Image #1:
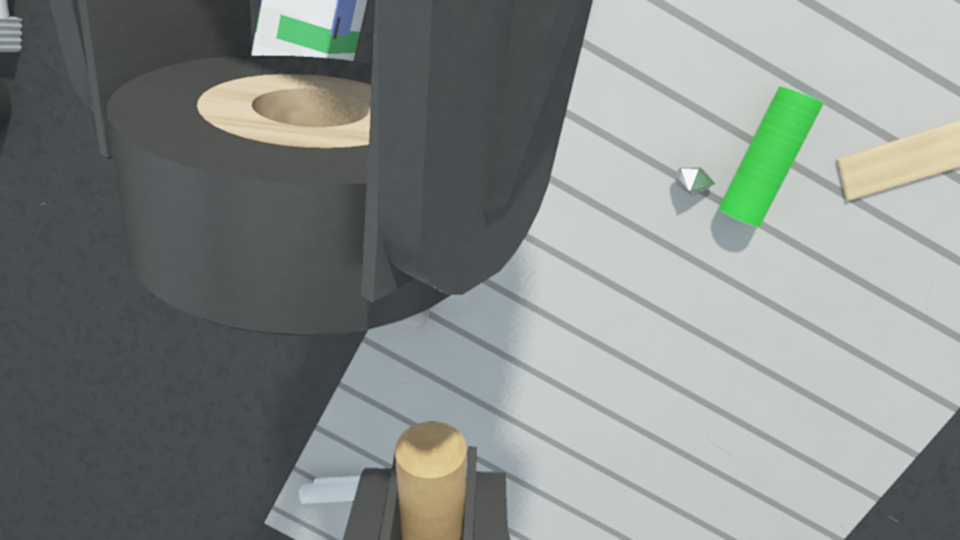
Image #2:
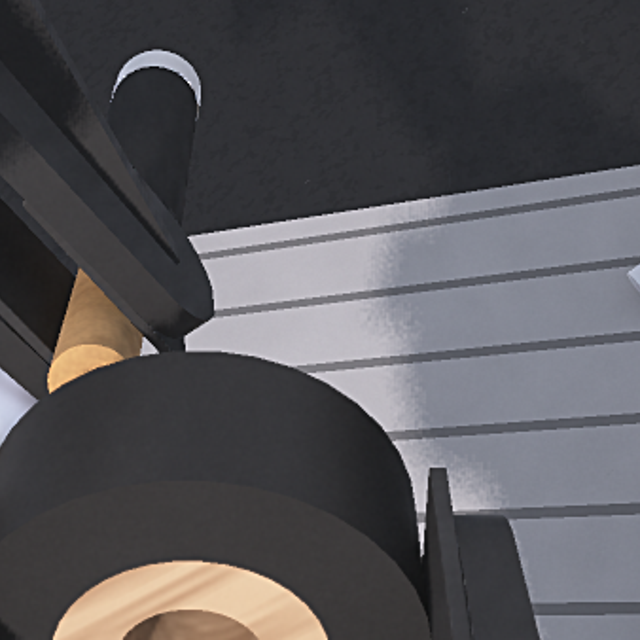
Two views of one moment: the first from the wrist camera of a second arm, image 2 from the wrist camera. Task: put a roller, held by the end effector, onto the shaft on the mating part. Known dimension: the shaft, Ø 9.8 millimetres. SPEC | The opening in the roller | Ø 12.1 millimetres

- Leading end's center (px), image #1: (310, 241)
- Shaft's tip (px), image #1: (430, 443)
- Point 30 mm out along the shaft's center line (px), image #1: (425, 270)
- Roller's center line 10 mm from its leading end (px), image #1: (310, 161)
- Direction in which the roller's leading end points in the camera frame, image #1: [-0.12, 0.86, 0.50]
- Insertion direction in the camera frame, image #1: [-0.02, 0.79, 0.61]
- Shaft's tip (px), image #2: (90, 388)
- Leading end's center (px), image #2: (200, 516)
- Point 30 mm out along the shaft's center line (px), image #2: (51, 555)
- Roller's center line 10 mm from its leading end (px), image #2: (195, 602)
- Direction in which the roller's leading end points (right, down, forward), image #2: [-0.01, -0.48, 0.88]
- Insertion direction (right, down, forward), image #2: [-0.02, -0.34, 0.94]
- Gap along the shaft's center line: 30 mm
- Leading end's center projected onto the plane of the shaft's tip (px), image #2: (212, 352)
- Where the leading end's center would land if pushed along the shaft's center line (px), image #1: (335, 416)
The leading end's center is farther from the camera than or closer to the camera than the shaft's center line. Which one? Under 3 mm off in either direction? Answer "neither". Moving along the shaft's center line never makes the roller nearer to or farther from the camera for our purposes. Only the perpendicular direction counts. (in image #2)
Closer
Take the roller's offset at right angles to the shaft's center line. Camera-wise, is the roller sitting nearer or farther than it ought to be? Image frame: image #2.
nearer
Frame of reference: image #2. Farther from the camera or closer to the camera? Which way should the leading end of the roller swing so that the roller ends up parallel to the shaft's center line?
Farther
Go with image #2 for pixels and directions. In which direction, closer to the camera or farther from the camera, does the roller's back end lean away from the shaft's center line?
Farther
